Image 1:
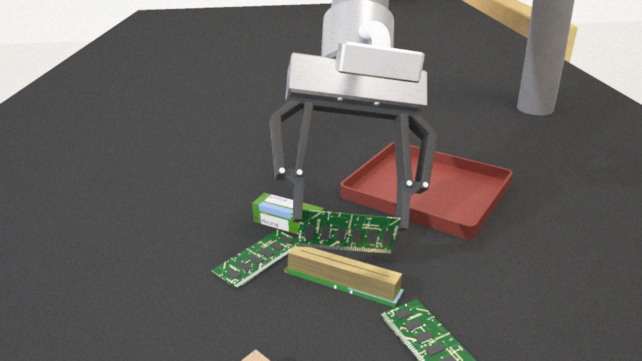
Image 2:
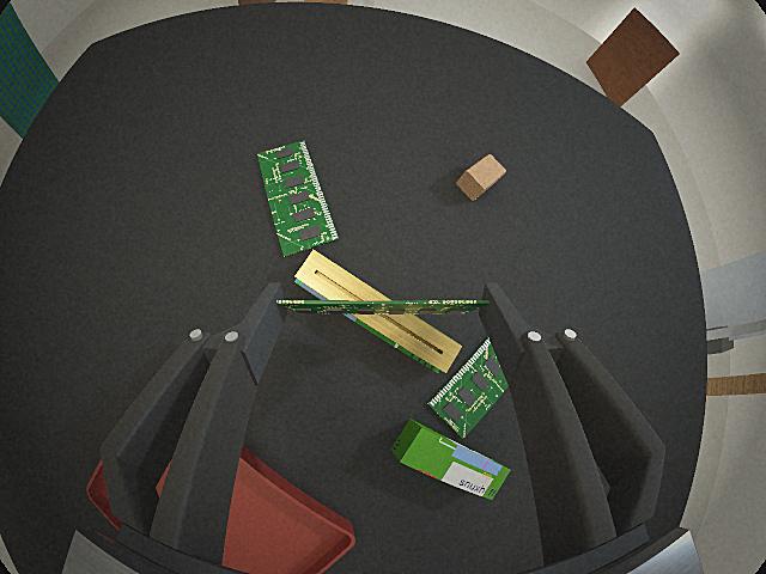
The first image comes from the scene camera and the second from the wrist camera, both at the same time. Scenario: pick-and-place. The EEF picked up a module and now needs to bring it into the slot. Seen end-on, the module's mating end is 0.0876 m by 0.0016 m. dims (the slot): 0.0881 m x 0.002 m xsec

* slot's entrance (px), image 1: [343, 262]
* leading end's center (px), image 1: [344, 249]
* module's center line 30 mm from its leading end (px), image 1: [350, 221]
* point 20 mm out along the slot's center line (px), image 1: [344, 243]
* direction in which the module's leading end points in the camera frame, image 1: [-0.16, 0.88, 0.46]
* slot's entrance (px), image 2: [379, 313]
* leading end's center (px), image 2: [382, 312]
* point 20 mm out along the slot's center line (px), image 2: [384, 312]
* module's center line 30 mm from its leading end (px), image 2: [382, 305]
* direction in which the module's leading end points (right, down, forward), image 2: [0.00, 0.20, 0.98]
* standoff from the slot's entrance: 13.8 mm
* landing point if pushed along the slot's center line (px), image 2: [380, 313]
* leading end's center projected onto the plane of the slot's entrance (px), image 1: [343, 262]

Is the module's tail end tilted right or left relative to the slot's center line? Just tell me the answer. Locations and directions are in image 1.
right

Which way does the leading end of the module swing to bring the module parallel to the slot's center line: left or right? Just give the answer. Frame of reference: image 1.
right

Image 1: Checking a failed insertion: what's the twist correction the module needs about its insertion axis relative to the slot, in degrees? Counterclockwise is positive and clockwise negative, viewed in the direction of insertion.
-32.2°

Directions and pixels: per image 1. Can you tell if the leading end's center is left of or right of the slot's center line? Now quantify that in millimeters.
left, 0.1 mm

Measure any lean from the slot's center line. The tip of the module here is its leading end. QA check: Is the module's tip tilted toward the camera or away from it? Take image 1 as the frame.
The tip is tilted 3.7° away from the camera.

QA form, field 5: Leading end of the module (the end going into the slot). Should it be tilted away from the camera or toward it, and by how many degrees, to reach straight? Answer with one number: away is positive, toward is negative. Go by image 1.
-3.7°

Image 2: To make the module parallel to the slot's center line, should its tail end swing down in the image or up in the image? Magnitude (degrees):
down, 5.0 degrees

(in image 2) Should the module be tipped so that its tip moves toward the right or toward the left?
Its tip should move toward the left.

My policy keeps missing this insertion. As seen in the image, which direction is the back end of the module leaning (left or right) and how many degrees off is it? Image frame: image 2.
Left, 6.7 degrees
